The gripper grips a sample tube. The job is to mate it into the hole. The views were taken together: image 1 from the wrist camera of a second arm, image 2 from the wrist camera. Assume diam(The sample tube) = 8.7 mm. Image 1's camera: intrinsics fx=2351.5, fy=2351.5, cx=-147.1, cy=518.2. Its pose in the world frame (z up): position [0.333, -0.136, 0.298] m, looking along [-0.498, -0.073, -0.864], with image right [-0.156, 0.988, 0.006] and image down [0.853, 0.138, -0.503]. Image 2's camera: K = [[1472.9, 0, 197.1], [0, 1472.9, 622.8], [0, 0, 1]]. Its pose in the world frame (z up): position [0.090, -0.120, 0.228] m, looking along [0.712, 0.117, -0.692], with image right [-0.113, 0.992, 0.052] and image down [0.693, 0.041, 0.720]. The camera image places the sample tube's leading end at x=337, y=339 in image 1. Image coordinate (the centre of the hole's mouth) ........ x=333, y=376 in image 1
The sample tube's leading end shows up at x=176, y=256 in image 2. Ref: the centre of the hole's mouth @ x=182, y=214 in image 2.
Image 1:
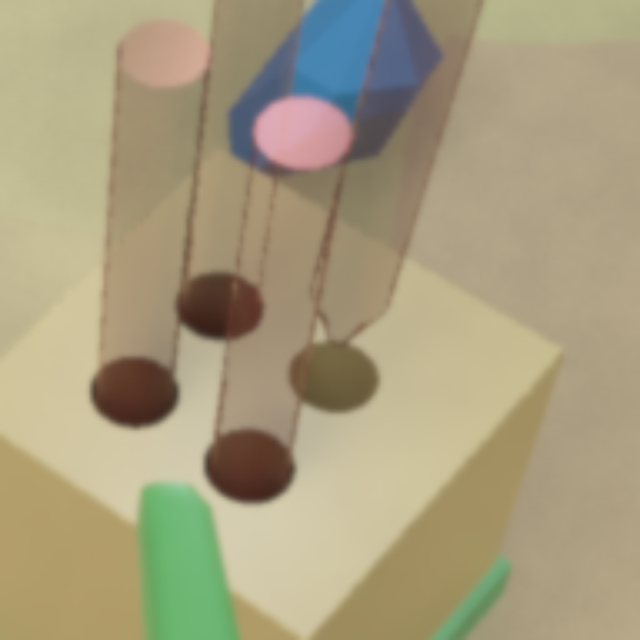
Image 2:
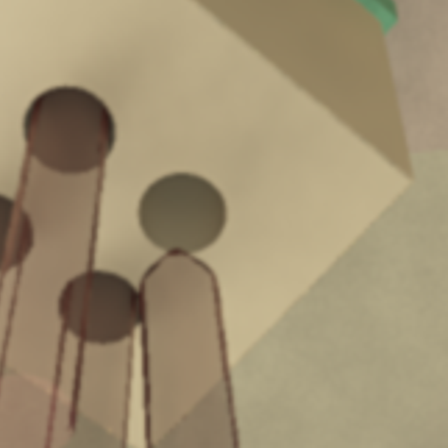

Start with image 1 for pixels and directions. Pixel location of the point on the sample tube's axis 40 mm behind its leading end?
x=412, y=77

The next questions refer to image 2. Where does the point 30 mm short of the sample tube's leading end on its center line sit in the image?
x=189, y=406

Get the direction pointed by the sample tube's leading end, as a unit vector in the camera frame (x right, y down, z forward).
[-0.05, -0.67, 0.74]

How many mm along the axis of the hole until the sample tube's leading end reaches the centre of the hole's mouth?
8.1 mm

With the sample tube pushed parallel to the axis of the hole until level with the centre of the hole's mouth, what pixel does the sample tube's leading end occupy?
x=177, y=221

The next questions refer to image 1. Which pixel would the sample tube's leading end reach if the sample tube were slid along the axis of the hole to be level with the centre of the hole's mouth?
x=328, y=382

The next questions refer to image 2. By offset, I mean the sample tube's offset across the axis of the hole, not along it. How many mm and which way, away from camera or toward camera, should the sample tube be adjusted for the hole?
0.9 mm toward the camera.

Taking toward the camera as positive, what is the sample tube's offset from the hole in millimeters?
-0.9 mm

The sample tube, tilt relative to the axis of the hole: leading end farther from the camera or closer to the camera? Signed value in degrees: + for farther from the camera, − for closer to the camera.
2

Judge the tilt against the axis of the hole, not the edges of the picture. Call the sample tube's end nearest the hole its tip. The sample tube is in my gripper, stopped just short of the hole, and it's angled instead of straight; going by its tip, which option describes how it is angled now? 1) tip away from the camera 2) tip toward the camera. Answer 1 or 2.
1

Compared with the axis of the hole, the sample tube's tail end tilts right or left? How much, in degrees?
Right, 3°

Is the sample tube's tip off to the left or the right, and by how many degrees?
The left, 3°
